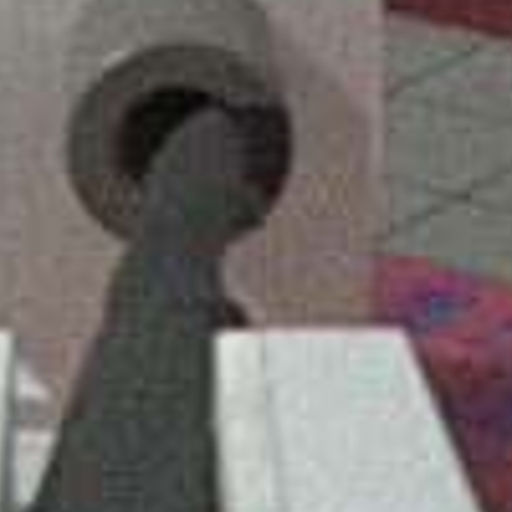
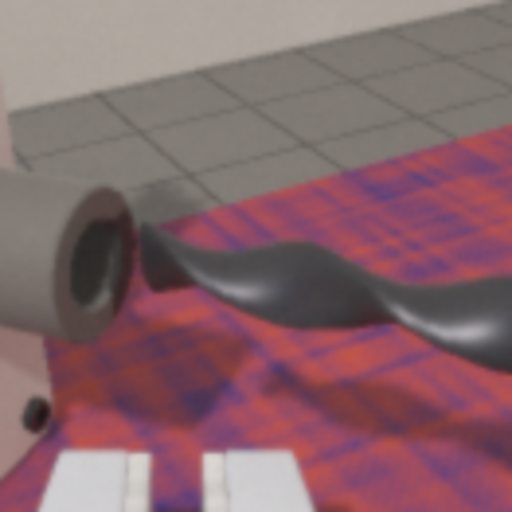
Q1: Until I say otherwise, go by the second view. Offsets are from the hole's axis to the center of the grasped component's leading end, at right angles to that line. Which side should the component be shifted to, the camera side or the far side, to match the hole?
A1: The camera side, 1.9 mm.
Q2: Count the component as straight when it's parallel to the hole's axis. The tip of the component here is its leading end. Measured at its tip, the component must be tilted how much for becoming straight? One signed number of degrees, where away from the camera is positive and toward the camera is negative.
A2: -7.7°
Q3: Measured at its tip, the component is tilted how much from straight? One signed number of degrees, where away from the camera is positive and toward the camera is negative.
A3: +7.7°
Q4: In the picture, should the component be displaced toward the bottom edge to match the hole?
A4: Yes
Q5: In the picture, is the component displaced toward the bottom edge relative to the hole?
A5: No
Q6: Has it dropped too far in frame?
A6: No
